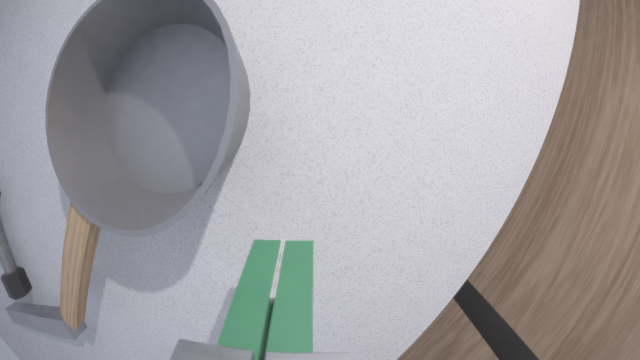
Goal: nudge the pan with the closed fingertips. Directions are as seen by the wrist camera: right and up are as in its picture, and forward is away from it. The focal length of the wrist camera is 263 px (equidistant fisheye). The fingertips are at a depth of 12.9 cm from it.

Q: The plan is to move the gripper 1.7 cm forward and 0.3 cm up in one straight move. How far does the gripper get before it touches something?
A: All the way
